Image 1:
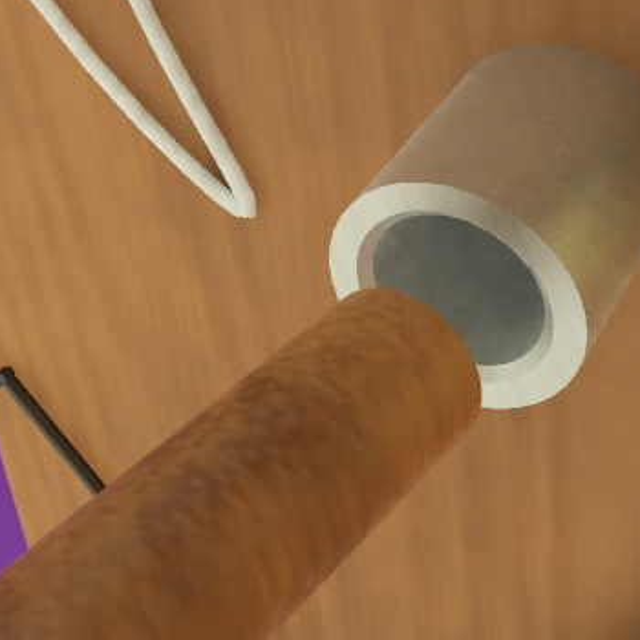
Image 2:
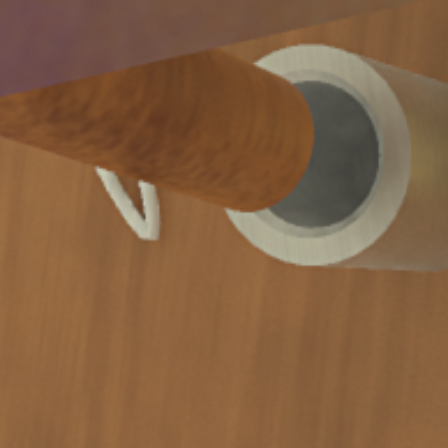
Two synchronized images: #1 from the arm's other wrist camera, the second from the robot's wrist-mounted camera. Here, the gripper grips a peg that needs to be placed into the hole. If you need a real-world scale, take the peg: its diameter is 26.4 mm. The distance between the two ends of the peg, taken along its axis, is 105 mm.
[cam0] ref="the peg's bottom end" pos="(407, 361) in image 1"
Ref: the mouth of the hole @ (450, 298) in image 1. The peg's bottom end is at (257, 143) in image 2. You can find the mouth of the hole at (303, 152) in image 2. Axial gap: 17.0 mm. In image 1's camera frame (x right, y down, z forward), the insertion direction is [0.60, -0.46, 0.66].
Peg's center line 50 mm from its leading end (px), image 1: (204, 545)
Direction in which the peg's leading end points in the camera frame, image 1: [0.68, -0.34, 0.65]
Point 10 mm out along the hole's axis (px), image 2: (275, 147)
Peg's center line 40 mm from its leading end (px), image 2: (109, 86)
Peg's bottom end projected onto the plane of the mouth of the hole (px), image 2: (305, 152)
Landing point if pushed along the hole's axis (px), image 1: (452, 298)
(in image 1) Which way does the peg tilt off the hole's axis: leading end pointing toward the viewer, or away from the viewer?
Away
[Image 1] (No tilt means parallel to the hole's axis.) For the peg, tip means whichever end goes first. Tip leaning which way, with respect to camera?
Away from the camera.
